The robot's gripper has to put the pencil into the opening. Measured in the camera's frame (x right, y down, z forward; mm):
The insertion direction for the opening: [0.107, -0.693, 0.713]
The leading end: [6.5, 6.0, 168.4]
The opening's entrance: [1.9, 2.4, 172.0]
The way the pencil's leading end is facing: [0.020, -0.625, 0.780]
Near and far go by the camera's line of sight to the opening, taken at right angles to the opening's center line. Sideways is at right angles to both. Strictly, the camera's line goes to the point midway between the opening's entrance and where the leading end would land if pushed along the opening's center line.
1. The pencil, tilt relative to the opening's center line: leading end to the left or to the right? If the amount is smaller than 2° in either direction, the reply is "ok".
Left

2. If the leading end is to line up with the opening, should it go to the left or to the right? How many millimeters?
5.2 mm left

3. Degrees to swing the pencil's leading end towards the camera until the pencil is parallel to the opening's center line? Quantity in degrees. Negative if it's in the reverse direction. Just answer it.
5.8
